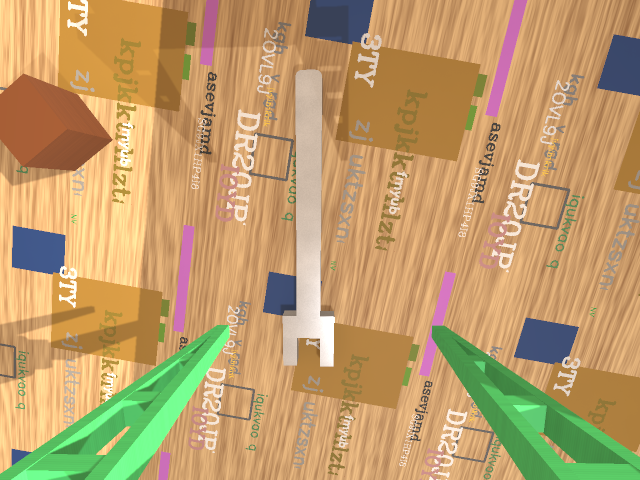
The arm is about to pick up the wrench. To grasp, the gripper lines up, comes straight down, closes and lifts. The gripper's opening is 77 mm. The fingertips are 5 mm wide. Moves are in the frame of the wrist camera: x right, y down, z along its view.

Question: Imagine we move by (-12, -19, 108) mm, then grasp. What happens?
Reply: The fingers miss it, and close on air.

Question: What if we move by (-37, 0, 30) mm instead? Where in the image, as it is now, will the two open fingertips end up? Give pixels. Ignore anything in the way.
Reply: (173, 311) and (331, 311)

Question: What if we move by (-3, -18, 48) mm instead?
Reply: (250, 269) and (391, 269)

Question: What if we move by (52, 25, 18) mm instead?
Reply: (357, 374) and (533, 375)

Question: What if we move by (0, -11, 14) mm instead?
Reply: (239, 295) and (419, 295)

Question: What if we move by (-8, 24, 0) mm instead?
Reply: (207, 393) and (409, 395)

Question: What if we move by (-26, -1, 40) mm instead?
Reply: (202, 305) and (351, 305)

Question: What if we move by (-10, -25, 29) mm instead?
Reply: (226, 260) and (387, 260)

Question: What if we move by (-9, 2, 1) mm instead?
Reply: (208, 334) and (408, 335)
